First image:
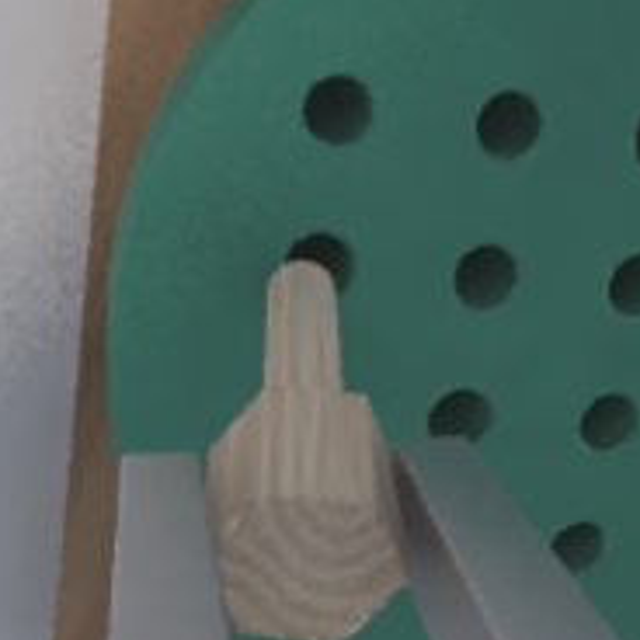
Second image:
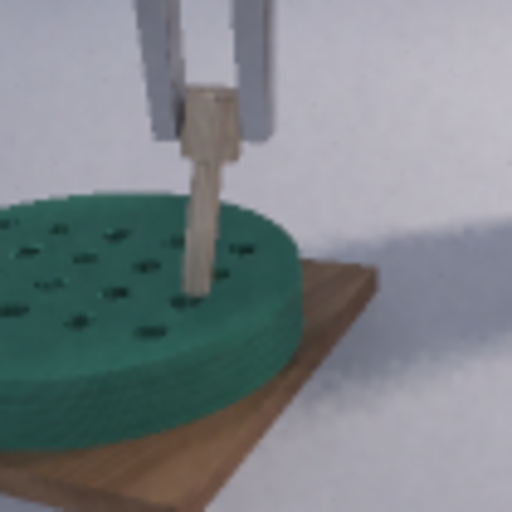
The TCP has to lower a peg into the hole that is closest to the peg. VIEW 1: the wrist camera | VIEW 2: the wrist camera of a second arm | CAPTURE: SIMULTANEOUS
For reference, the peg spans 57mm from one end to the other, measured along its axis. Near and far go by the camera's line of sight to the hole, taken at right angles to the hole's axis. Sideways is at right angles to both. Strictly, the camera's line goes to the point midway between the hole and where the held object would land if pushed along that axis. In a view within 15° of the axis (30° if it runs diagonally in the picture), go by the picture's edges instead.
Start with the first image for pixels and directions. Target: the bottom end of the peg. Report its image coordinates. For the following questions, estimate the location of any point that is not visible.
(301, 289)

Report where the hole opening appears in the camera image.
(319, 268)

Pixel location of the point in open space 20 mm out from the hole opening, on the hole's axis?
(351, 322)

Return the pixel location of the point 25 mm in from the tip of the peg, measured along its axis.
(303, 387)

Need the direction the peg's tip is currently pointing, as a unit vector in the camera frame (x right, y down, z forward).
[0.17, -0.29, 0.94]

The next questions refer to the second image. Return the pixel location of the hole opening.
(184, 301)

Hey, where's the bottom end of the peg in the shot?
(195, 292)

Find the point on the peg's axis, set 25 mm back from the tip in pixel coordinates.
(203, 205)

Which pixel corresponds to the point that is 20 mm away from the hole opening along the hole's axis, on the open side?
(178, 233)

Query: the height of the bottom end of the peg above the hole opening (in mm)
2.0

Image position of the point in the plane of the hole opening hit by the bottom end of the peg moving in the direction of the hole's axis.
(195, 298)

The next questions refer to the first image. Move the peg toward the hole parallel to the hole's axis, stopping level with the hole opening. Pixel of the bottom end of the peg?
(298, 284)

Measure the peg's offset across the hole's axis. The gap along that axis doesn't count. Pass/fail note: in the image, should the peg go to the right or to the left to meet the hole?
To the right

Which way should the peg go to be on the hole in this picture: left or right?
right

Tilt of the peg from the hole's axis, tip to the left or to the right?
Right

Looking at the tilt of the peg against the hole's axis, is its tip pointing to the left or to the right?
Right

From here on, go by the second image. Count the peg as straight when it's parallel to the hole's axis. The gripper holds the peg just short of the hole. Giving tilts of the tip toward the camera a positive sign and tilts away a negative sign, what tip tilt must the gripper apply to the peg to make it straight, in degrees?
-2°

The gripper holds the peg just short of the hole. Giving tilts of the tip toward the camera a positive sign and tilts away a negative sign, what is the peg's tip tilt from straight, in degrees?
+2°
